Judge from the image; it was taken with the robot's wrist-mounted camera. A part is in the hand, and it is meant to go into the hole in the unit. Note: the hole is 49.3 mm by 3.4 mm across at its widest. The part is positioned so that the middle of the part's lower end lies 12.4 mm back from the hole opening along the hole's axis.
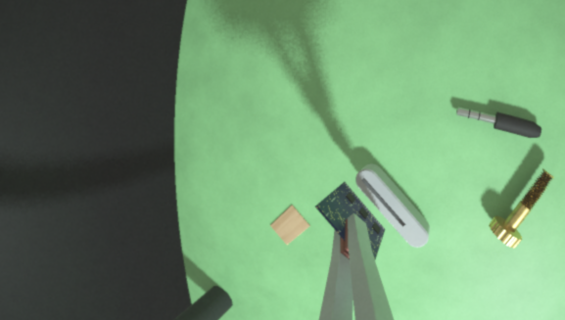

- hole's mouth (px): [383, 202]
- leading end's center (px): [364, 206]
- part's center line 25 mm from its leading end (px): [357, 216]
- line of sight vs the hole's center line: 25°
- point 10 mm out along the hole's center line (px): [380, 207]
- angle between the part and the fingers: 21°
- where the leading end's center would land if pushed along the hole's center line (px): [368, 200]

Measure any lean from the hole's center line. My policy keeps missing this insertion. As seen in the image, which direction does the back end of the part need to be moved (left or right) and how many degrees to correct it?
Left, 6 degrees

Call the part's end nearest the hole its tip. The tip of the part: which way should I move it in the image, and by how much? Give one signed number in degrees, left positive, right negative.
-6°

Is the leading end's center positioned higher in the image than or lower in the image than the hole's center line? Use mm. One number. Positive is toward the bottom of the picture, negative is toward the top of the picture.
-0.4

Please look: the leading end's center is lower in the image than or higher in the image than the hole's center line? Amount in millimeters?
0.4 mm higher

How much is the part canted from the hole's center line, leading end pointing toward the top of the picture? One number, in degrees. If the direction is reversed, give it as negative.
-5

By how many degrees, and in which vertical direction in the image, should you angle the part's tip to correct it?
5° up
